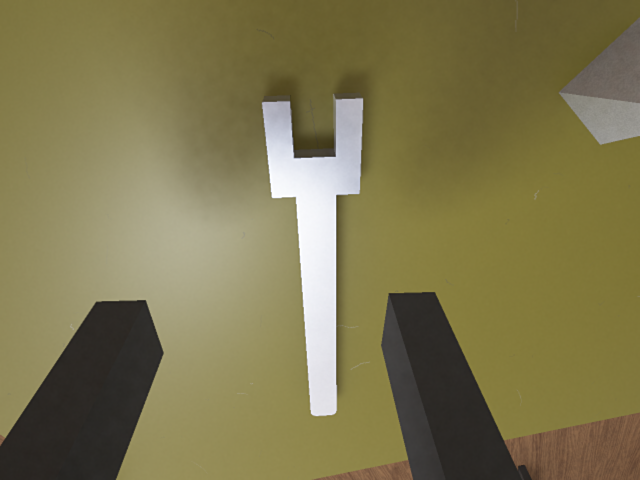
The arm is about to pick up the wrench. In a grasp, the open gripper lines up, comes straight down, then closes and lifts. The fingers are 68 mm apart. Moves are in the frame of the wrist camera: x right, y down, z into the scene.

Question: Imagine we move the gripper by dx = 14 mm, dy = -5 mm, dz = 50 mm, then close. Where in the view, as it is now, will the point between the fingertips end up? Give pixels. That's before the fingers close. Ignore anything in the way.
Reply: (318, 286)

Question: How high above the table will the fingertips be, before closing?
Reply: 5 mm

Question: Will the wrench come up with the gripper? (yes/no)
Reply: yes
